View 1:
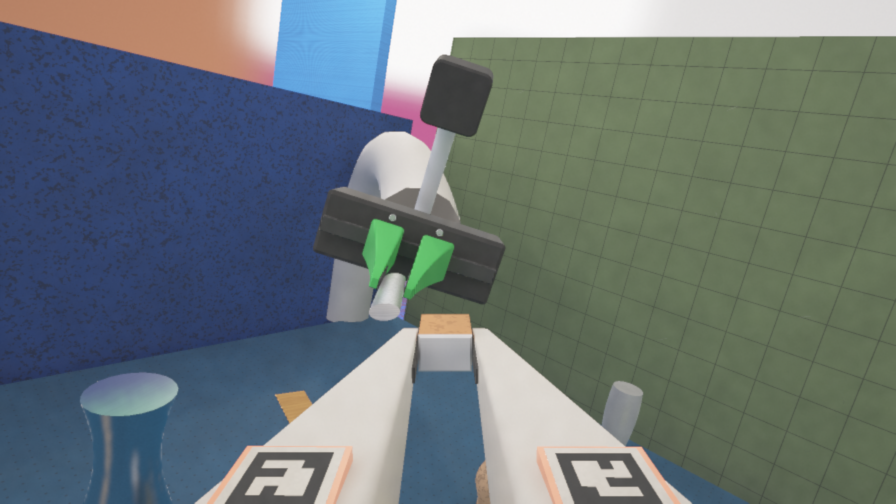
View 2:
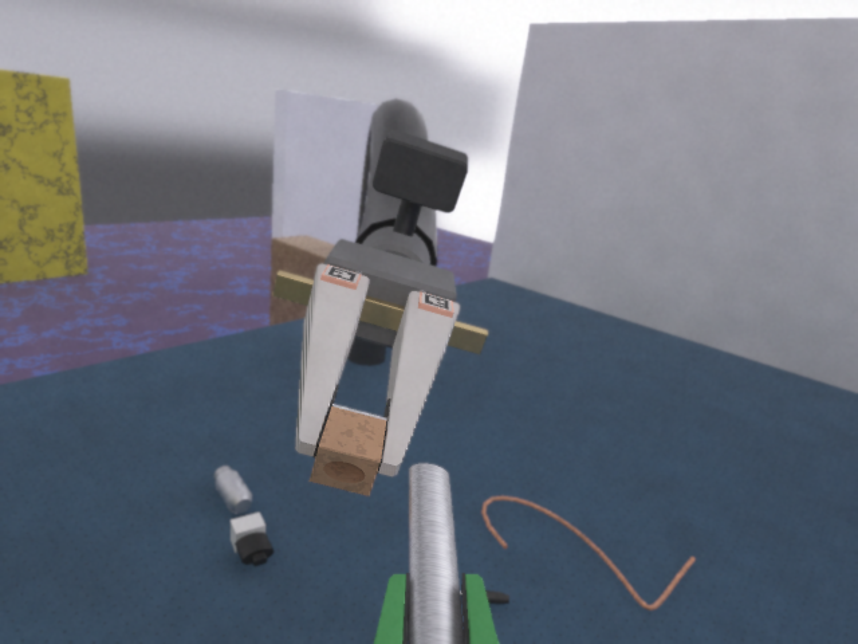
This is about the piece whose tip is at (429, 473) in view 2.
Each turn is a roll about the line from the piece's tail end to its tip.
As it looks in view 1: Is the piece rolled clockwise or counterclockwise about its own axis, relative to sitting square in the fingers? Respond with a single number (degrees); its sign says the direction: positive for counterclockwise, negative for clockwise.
19.5
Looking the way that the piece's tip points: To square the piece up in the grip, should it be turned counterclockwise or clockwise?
Counterclockwise
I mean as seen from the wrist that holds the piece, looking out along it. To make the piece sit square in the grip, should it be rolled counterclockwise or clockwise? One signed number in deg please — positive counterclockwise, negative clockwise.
19.5
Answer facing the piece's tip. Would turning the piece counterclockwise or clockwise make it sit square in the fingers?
Clockwise
